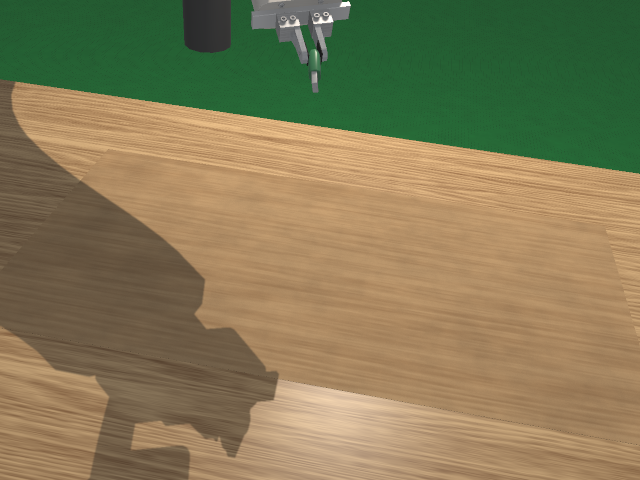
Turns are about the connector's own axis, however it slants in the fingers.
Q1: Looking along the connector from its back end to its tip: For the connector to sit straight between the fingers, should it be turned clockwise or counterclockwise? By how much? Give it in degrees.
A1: 10.1° counterclockwise
